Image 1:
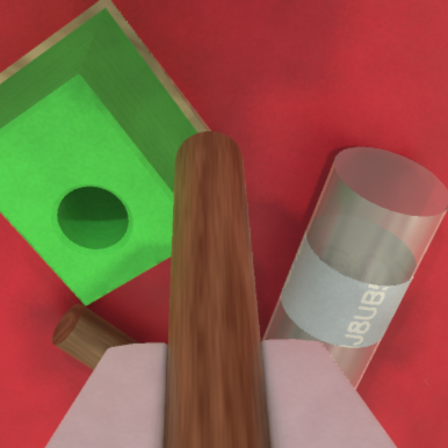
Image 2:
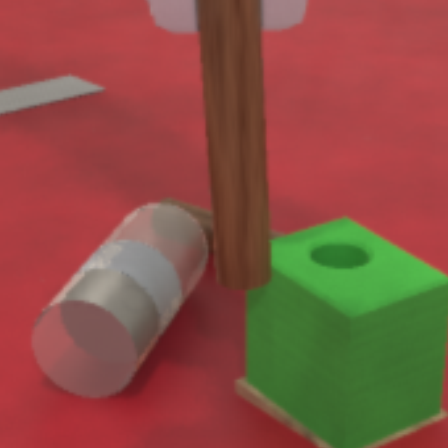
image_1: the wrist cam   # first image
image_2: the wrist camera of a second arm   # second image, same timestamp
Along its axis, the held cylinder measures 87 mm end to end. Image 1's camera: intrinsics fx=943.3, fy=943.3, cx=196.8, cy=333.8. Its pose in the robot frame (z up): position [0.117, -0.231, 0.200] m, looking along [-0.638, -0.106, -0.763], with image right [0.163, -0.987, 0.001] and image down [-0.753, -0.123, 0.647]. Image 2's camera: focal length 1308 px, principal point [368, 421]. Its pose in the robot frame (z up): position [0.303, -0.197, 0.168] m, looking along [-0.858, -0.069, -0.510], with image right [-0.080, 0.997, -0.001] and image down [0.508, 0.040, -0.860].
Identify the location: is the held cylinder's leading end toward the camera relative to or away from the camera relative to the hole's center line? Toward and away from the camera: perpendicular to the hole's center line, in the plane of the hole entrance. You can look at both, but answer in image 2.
Toward
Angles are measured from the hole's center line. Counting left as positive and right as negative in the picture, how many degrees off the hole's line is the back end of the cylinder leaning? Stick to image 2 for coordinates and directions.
2.8°
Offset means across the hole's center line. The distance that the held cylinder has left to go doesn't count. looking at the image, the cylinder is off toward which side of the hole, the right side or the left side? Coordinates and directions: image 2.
the left side
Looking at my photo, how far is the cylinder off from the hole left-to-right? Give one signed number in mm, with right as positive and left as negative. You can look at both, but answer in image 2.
-22.6 mm
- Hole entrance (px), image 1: [92, 221]
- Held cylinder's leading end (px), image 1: [209, 163]
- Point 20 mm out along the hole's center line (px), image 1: [77, 275]
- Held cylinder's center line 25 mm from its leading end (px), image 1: [211, 228]
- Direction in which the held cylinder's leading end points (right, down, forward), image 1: [0.00, -0.59, 0.81]
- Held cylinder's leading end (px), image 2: [244, 276]
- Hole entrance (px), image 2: [340, 252]
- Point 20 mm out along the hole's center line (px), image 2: [343, 176]
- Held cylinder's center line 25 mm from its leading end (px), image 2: [238, 177]
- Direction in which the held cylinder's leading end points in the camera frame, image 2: [0.00, 0.82, 0.57]
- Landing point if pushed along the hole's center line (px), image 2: [244, 278]
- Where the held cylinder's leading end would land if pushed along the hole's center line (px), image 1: [209, 162]
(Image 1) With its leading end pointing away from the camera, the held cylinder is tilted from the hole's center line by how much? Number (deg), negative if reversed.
0.7
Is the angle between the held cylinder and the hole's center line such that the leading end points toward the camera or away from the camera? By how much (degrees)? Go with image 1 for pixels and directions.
Away, 0.7 deg
